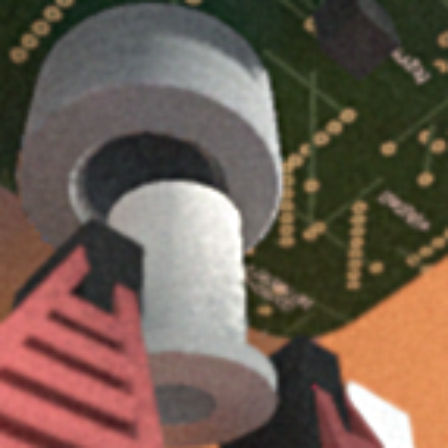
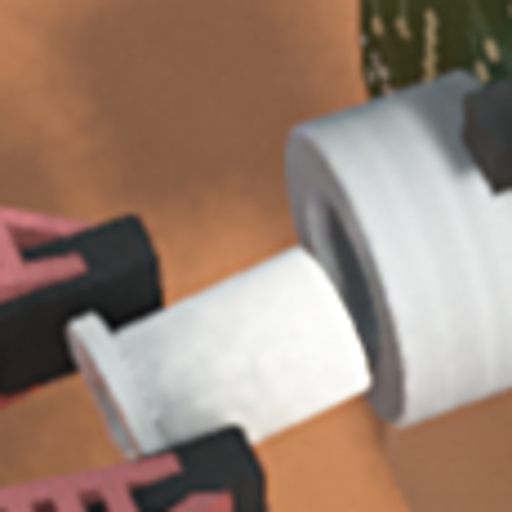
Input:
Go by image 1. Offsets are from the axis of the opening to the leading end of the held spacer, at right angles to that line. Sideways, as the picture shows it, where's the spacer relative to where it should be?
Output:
Too far right

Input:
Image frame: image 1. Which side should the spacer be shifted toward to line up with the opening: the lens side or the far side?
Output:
the lens side

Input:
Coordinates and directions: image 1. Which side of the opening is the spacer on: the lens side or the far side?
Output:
the far side

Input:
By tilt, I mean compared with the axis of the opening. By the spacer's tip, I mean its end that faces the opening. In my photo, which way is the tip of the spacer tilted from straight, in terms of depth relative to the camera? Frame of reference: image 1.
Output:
Toward the camera

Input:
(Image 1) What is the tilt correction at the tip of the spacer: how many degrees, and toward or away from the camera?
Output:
6° away from the camera
